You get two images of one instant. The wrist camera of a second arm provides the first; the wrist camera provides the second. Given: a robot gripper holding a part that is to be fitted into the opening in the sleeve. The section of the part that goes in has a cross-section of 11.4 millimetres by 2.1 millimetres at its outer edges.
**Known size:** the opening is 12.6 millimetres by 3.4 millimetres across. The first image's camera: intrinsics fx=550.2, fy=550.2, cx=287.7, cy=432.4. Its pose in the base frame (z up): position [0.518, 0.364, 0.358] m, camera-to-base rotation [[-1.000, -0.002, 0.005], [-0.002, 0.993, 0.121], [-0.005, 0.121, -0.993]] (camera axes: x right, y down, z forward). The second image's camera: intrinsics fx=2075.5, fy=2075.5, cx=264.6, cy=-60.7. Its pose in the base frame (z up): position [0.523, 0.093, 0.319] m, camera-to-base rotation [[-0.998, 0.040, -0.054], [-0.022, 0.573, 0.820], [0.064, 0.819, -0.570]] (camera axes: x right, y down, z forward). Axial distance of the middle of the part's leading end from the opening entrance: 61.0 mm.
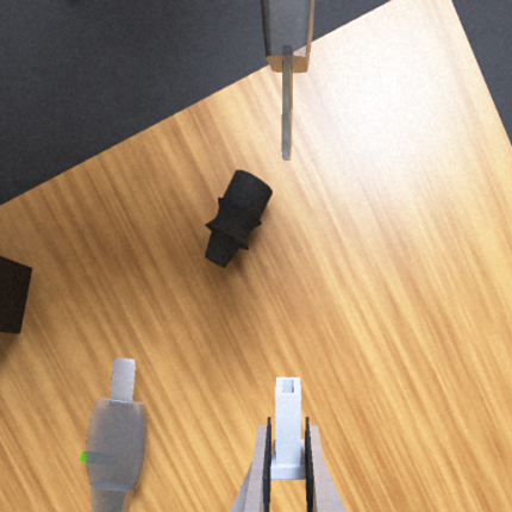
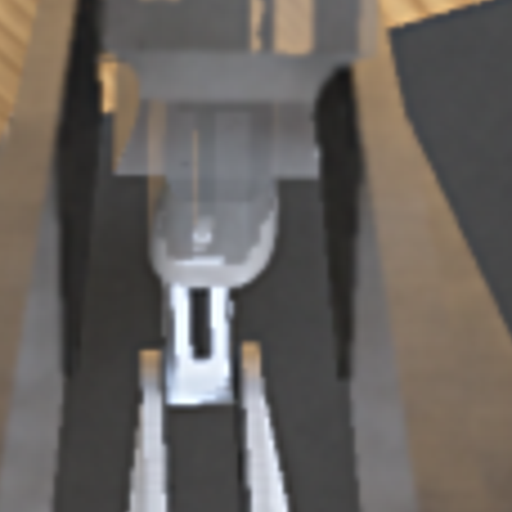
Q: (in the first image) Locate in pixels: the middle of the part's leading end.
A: (286, 160)
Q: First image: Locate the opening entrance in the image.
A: (288, 385)
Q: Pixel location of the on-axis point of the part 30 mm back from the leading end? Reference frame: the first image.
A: (288, 21)
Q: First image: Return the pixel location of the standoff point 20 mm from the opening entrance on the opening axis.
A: (288, 319)
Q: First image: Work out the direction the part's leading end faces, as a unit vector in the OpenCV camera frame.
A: [-0.02, 0.91, 0.42]
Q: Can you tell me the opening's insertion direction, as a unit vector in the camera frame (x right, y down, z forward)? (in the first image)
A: [0.00, 0.91, 0.41]
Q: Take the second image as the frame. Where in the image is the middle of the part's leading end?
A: (199, 203)
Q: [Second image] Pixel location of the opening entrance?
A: (200, 316)
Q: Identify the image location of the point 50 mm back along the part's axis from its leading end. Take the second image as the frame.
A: (213, 111)
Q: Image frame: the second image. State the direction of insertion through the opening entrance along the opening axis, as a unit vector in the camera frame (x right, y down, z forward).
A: [-0.04, 0.31, 0.95]
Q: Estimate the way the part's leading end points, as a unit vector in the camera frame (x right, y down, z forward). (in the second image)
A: [-0.06, 0.29, 0.95]
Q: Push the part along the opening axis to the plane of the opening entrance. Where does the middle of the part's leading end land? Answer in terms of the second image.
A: (195, 281)
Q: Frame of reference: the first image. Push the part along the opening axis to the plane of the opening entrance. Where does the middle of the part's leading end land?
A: (287, 380)
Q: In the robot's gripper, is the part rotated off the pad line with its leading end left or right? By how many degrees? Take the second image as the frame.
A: Left, 2°
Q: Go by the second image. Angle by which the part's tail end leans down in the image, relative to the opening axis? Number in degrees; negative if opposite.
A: 1
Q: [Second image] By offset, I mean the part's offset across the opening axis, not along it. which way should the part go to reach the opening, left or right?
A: right
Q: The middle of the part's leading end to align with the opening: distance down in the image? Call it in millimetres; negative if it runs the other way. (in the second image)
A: 5
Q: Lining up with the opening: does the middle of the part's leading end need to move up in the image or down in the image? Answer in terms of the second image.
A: Down
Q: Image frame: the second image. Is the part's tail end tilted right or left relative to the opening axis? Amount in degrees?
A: Right, 1°
